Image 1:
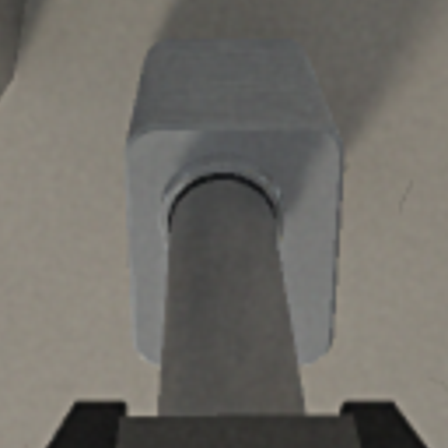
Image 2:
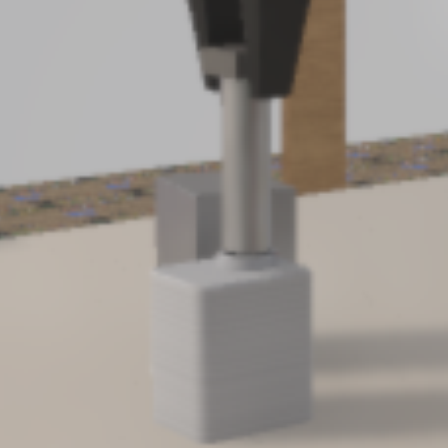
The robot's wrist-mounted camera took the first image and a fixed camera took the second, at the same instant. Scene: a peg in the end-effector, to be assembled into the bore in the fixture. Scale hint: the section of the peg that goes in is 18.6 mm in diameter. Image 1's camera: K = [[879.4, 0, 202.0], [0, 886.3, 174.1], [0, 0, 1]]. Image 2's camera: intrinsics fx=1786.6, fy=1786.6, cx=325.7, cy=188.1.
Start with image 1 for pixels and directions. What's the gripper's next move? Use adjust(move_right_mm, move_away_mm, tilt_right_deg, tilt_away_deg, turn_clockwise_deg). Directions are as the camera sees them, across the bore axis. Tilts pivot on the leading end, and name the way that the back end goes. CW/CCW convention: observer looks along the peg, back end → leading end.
adjust(0.0, -0.2, 0, 0, 0)
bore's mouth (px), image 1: (222, 223)
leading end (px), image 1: (222, 228)
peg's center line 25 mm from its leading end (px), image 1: (225, 303)
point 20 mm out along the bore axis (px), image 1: (224, 279)
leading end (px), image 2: (247, 247)
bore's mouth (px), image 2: (247, 251)
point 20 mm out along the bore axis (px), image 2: (247, 199)
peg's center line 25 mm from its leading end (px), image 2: (246, 182)
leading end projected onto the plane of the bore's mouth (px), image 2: (247, 251)
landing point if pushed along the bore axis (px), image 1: (222, 224)
